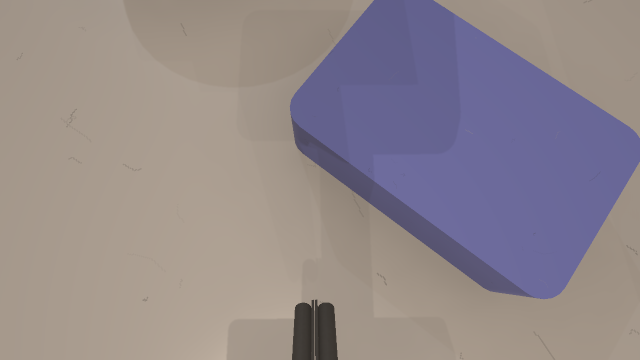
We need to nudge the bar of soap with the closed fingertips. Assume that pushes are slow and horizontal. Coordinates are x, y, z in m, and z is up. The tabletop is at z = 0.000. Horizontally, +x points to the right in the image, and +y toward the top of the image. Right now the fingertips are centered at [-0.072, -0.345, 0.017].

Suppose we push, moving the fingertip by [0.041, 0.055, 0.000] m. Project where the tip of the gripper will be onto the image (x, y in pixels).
[453, 137]

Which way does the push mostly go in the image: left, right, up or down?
up

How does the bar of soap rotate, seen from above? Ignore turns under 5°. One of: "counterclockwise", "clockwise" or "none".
none
